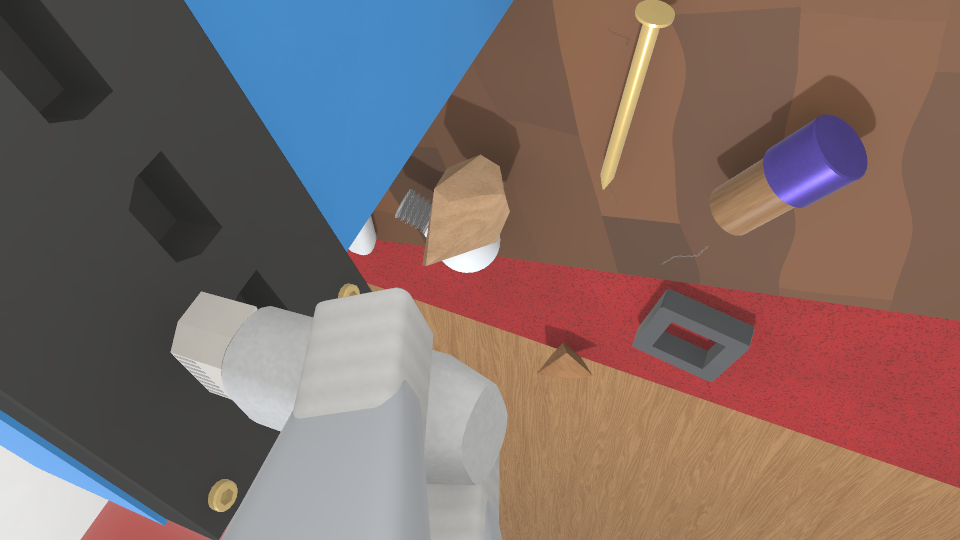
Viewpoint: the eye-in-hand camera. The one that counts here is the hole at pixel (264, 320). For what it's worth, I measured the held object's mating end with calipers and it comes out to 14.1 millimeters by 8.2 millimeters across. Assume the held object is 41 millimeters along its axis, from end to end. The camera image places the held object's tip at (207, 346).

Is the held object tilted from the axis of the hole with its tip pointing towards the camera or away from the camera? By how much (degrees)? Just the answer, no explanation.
5 degrees towards
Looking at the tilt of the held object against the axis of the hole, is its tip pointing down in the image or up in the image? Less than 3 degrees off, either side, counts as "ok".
ok
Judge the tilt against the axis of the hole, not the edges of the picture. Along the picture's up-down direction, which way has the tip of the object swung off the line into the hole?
Upward
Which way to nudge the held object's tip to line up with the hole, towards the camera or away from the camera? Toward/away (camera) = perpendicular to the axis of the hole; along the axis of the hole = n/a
away
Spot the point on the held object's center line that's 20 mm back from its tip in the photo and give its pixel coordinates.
(329, 385)
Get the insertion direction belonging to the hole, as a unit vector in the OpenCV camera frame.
[-0.87, -0.13, 0.48]
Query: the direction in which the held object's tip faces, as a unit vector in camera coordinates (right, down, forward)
[-0.89, -0.19, 0.41]
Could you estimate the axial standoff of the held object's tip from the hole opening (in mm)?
5
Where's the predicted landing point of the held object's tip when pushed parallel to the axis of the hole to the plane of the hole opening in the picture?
(180, 339)
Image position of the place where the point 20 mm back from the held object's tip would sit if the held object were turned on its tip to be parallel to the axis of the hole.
(322, 377)
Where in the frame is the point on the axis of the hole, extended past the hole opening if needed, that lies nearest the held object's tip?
(290, 326)
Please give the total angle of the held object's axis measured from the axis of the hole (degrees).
5
